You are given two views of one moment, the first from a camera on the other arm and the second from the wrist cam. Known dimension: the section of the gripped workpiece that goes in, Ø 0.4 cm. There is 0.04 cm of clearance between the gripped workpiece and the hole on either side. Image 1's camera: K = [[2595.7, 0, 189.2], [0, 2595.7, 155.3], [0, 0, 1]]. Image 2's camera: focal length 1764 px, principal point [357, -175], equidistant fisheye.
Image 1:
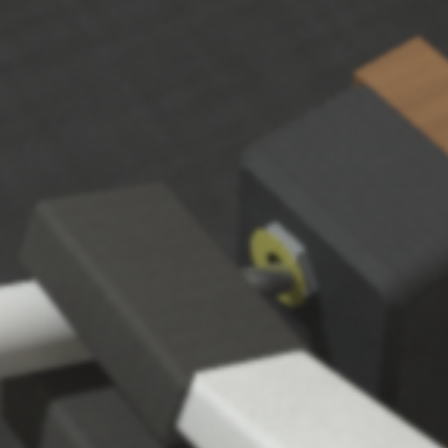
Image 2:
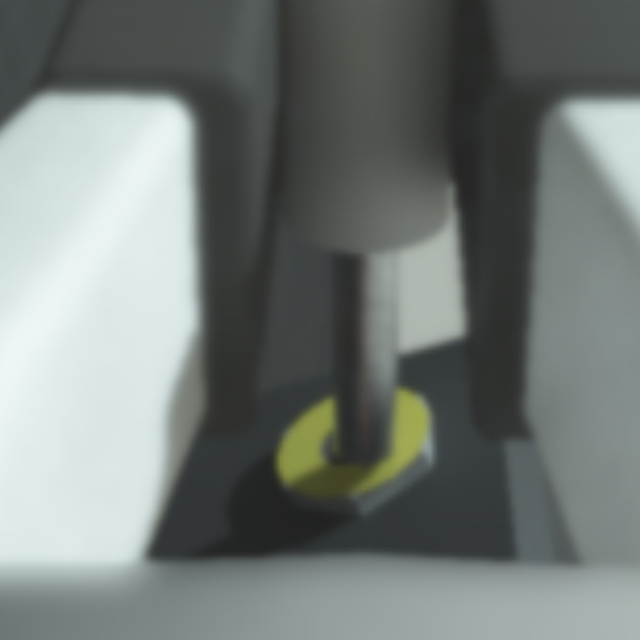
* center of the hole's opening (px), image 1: [278, 268]
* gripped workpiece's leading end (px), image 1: [287, 277]
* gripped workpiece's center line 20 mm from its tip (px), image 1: [156, 302]
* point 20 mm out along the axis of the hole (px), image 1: [149, 344]
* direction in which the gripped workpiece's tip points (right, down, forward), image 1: [0.79, -0.12, 0.60]
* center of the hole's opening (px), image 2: [353, 440]
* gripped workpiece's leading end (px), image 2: [364, 455]
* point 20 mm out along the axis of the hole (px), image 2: [239, 204]
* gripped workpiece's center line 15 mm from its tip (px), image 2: [366, 255]
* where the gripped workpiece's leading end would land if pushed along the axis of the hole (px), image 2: [367, 462]
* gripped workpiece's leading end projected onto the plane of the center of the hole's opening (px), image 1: [291, 275]
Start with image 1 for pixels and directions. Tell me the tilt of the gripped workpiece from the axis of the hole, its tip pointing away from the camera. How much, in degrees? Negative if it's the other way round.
14.2
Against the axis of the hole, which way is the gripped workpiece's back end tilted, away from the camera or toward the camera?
toward
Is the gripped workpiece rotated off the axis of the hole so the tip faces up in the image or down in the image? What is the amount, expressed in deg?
15.6° down
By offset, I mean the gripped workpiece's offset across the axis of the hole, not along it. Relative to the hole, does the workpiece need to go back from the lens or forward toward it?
Back from the lens, 2 mm.
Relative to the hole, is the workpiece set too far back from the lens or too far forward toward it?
Too far forward toward the lens, 2 mm.
